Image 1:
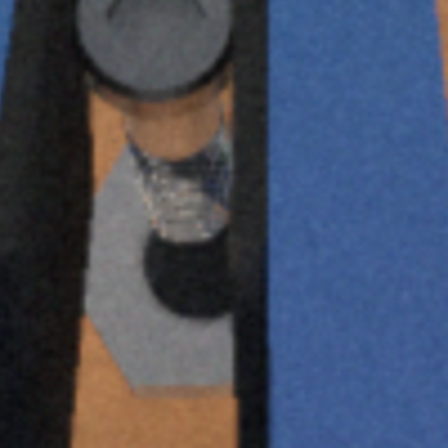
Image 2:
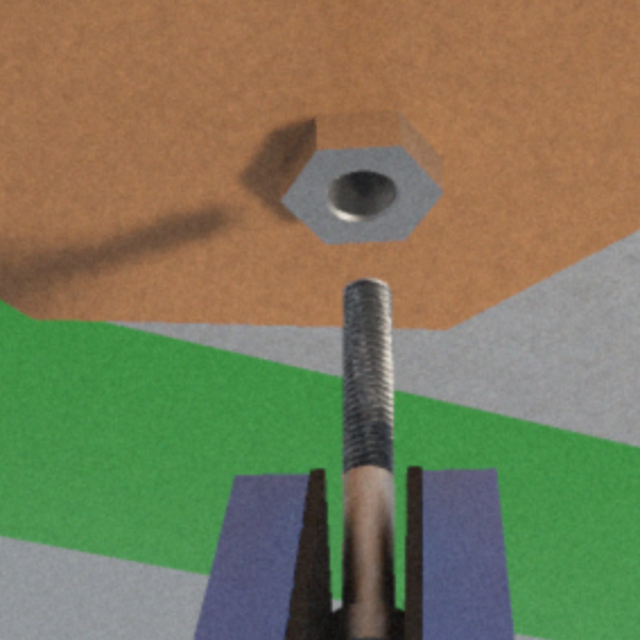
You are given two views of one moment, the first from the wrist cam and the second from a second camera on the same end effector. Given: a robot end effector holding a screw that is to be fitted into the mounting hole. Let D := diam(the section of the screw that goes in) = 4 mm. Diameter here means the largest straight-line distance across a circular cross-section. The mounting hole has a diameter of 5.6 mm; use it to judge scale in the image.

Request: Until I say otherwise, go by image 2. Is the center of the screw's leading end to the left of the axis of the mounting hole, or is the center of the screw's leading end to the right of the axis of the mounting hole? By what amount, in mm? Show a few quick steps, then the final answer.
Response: Tip at (367, 291), mounting hole at (362, 196)
Gap along the axis ≈ 8.9 mm
Pushed straight in, it lands at (362, 205)
Its miss has a component of 0.5 px left
Scale that way ≈ 12.31 px/mm
Offset = 0.5 / 12.31 = 0.0 mm
Final answer: 0.0 mm
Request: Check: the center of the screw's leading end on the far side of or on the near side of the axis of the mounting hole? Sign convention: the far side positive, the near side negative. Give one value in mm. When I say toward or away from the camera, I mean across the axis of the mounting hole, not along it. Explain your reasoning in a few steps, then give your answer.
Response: Tip at (367, 291), mounting hole at (362, 196)
Gap along the axis ≈ 8.9 mm
Pushed straight in, it lands at (362, 205)
Its miss has a component of 8.4 px to the far side
Scale that way ≈ 8.19 px/mm
Offset = 8.4 / 8.19 = 1.0 mm
Final answer: 1.0
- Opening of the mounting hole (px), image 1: (201, 260)
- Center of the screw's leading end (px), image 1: (188, 200)
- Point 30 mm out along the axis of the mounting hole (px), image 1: (145, 117)
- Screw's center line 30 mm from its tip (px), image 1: (158, 35)
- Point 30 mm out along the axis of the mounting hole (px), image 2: (379, 512)
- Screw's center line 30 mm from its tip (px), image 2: (368, 625)
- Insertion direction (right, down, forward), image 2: [-0.06, -0.87, 0.48]
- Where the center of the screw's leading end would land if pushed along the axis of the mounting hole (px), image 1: (202, 237)
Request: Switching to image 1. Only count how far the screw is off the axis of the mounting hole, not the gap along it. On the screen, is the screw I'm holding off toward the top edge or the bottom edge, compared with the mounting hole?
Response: top
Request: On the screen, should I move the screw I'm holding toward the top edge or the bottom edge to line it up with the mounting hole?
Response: bottom
